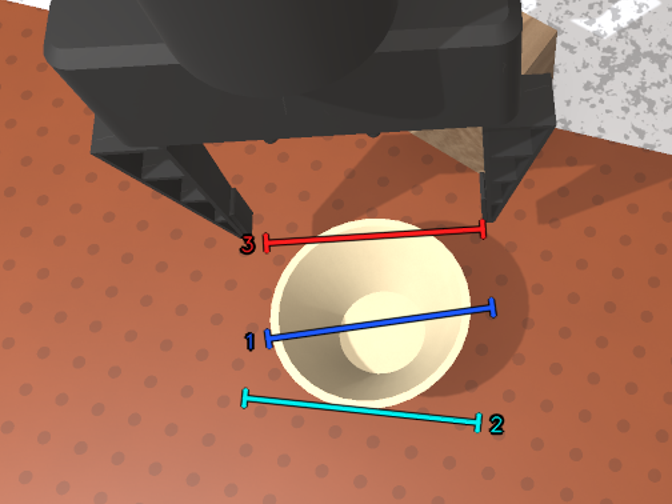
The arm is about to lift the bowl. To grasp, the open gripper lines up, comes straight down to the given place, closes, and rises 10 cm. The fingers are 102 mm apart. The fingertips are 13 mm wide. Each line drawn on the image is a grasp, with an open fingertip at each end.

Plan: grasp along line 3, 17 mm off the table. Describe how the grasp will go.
It slips out as the fingers close.
